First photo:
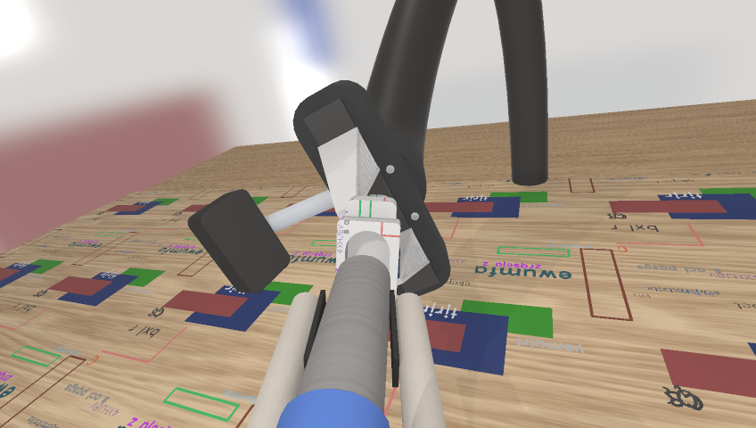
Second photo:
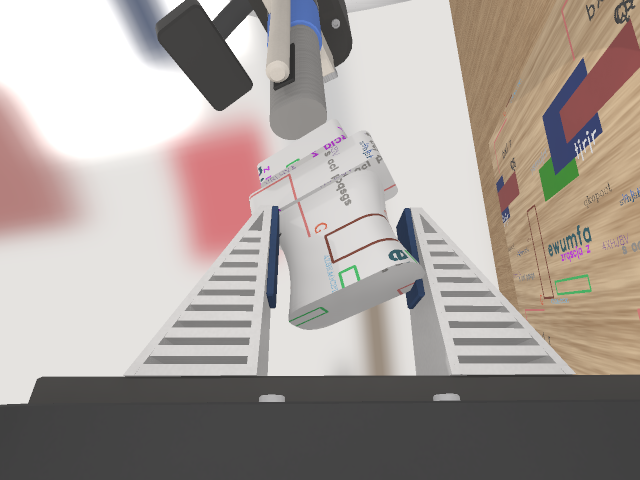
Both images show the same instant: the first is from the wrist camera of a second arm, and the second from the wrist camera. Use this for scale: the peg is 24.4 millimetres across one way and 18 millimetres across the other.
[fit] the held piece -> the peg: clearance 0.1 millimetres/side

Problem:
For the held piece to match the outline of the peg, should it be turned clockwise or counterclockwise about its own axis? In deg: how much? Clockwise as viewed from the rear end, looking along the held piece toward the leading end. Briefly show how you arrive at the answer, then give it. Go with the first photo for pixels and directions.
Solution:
Across its leading end, its midline runs from (335, 258) to (398, 262)
Matched to the peg, that would run from (335, 259) to (398, 261)
So it's rolled about 2° counterclockwise
Final answer: 2° clockwise
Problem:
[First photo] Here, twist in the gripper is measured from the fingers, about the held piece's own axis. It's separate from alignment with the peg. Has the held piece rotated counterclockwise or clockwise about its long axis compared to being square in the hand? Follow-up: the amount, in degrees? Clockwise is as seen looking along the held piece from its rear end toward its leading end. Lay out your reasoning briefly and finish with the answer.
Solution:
Across its leading end, its midline runs from (335, 258) to (398, 262)
Square in the fingers, that would run from (339, 273) to (395, 246)
So it's rolled about 30° counterclockwise
Final answer: 30° counterclockwise
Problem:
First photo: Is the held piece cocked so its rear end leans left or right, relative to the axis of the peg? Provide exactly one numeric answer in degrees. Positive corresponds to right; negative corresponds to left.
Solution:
2
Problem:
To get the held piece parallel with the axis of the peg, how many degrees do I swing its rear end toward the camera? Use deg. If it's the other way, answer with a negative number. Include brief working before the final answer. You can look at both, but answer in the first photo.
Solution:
Leading end at (367, 260)
50 mm back along its center line: (375, 231)
If it were straight, that would be at (375, 214)
The difference has a component of 15.8 px away from the camera
At about 1.71 px/mm, that's 15.8 / 1.71 = 9.2 mm
Its rear end leans asin(9.2 / 50) = 11° that way, so its leading end points toward the camera
Final answer: 11
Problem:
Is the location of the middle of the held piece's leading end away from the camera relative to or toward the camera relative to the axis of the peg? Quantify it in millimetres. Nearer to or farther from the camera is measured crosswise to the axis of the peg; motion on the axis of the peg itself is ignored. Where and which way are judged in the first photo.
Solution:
5.2 mm away
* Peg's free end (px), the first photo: (363, 287)
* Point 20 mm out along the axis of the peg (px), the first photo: (368, 258)
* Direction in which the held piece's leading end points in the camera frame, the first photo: [-0.06, 0.19, -0.98]
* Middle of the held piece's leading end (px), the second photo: (311, 164)
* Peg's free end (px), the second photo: (298, 120)
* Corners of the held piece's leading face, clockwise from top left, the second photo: (254, 165), (335, 116), (363, 163), (292, 203)
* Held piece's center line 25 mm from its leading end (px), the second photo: (328, 215)
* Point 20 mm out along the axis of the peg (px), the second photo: (300, 155)
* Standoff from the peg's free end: 28.0 mm
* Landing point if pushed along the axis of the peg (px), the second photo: (307, 113)
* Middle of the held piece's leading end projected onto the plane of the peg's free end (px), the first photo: (359, 300)
